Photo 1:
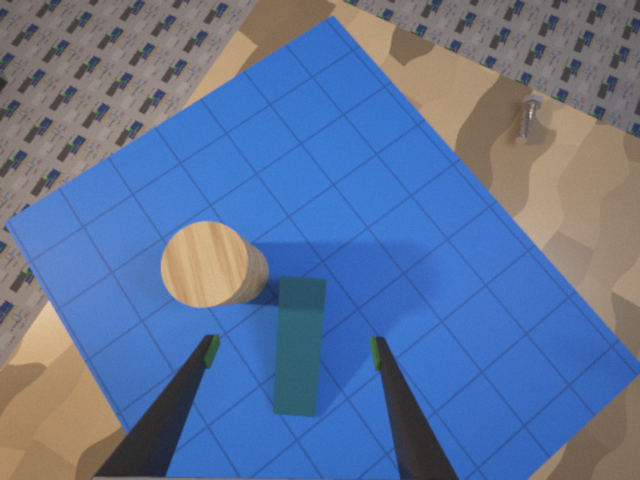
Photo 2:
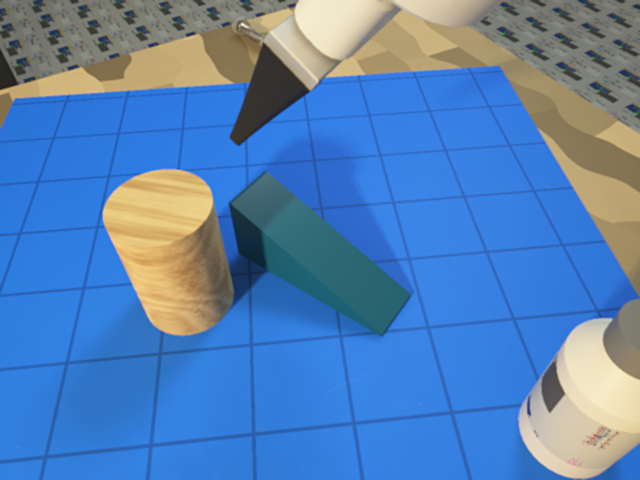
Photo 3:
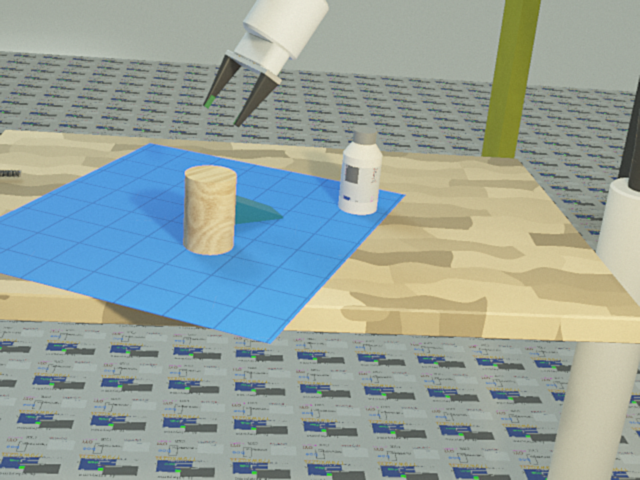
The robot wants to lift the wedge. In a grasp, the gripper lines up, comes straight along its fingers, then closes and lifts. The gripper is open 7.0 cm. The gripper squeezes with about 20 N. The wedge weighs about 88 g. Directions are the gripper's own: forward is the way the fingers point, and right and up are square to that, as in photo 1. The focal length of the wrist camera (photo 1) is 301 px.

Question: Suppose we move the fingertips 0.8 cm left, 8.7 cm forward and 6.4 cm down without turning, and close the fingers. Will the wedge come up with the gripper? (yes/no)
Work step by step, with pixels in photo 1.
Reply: Open fingertips: [252, 322] and [338, 323]
Their height above the table: 1.5 cm
Way in: clear.
The fingers overlap it by 1.9 cm from their tips.
Width at the pads: 3.4 cm
Once gripped, the pads press on it head-on.
Weight: about 88 g
Center of mass: [300, 327]
The pads can hold that.
Answer: yes

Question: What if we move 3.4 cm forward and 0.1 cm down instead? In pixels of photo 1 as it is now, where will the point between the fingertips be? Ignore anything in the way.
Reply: [299, 297]

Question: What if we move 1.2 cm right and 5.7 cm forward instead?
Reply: [321, 275]
